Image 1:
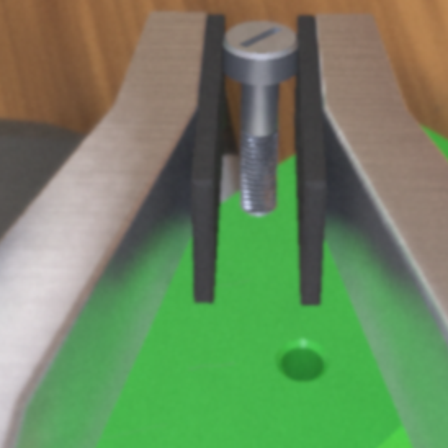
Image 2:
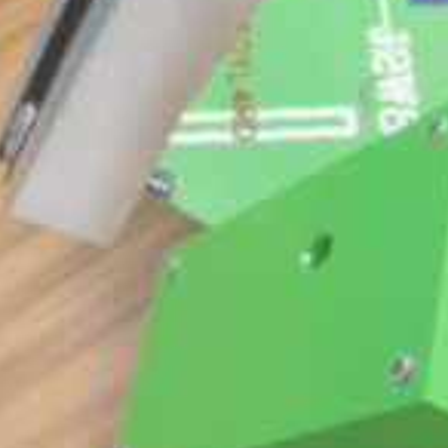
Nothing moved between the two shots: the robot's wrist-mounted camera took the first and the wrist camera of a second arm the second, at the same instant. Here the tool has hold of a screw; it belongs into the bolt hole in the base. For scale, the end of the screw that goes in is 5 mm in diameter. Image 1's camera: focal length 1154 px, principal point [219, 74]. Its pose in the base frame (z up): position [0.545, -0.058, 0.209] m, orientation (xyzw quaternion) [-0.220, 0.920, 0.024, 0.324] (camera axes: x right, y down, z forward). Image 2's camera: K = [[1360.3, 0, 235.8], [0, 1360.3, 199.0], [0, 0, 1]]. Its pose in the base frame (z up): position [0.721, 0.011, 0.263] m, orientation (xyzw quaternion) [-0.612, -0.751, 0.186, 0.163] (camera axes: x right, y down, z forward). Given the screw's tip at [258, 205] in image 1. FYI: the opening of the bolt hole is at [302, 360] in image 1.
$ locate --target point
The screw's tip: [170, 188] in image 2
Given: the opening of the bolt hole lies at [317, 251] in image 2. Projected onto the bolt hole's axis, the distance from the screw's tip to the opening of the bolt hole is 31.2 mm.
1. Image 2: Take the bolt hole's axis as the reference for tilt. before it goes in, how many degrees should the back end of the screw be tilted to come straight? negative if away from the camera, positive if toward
+2°
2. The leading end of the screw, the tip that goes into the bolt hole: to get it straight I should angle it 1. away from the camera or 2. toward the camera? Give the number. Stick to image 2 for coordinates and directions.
1
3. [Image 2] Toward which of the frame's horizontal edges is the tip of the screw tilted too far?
Toward the top edge
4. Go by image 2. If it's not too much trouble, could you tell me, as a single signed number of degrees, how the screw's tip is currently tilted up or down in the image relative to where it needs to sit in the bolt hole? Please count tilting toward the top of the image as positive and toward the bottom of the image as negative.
+6°
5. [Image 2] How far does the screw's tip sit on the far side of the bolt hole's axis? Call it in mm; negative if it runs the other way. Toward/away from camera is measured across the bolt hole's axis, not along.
-7
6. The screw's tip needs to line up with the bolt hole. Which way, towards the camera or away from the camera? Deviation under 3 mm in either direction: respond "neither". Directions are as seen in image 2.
away
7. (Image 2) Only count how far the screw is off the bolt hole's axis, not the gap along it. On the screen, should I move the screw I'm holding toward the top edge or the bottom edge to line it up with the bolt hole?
top
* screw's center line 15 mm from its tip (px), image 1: [259, 109]
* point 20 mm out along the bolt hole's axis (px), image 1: [307, 265]
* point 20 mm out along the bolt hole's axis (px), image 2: [219, 201]
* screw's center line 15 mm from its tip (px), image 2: [81, 155]
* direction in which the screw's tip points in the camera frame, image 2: [0.86, 0.32, 0.39]
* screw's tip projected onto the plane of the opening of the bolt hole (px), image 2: [330, 269]
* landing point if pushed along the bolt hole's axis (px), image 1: [256, 360]
